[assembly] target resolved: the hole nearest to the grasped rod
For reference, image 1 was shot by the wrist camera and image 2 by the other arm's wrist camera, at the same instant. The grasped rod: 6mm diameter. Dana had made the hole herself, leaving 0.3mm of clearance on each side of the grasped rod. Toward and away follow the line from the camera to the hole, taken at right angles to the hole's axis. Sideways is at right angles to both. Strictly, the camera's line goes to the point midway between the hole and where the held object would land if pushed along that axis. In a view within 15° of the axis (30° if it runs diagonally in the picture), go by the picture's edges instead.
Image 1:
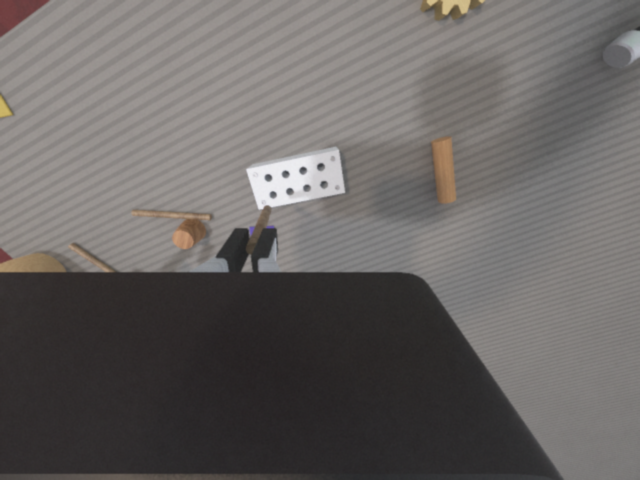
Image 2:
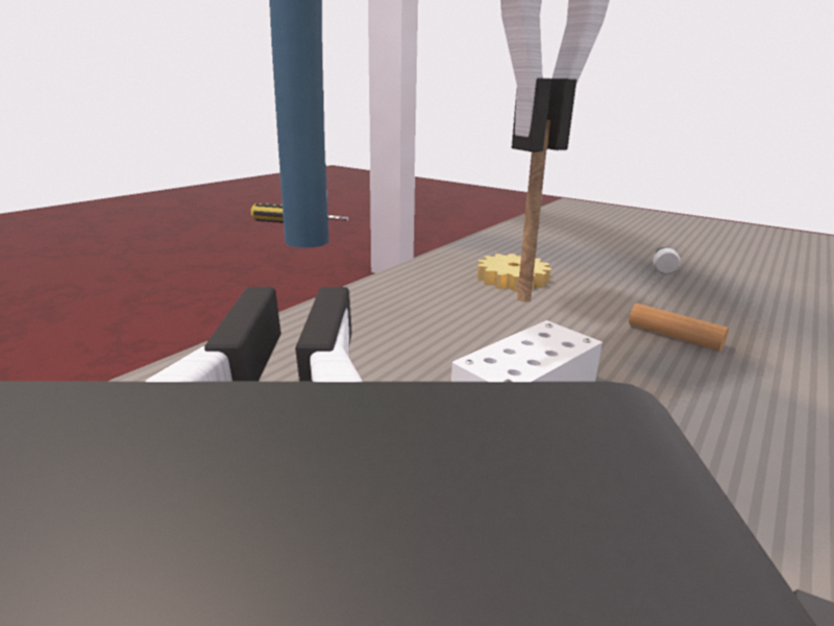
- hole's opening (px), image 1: (273, 195)
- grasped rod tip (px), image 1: (267, 209)
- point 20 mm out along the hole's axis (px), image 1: (269, 202)
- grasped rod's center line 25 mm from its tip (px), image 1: (263, 218)
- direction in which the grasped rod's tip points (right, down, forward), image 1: [-0.08, -0.35, 0.93]
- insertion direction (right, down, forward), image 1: [0.00, -0.45, 0.89]
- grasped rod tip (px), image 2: (523, 300)
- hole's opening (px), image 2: (514, 371)
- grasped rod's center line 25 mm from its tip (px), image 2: (529, 241)
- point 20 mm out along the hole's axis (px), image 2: (518, 331)
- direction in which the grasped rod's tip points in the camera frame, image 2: [-0.04, 0.96, 0.28]
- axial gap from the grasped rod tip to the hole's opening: 34.5 mm
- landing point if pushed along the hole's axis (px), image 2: (515, 371)
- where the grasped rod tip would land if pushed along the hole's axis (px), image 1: (274, 195)

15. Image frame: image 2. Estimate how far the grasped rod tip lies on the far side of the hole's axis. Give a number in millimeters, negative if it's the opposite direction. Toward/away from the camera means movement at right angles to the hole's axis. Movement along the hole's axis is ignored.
0.6

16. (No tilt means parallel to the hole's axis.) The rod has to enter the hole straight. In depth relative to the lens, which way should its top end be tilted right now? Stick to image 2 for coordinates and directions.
Toward the lens

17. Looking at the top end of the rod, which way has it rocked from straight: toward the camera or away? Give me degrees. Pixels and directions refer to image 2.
Away from the camera, 7°
